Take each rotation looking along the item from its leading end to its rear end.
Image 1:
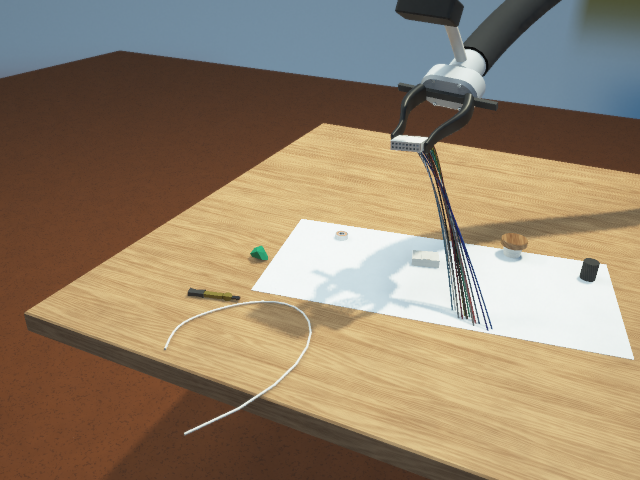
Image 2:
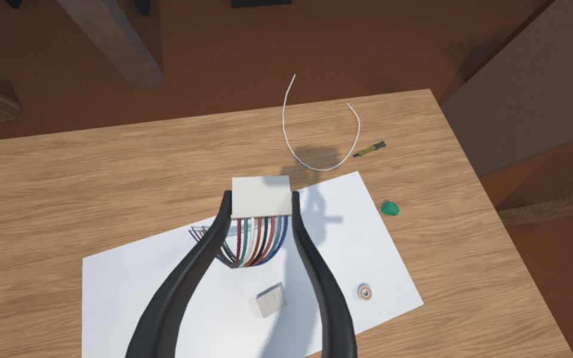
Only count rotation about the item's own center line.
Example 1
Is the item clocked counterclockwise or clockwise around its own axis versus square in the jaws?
Counterclockwise
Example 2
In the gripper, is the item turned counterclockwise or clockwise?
Counterclockwise
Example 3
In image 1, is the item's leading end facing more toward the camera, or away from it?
Toward
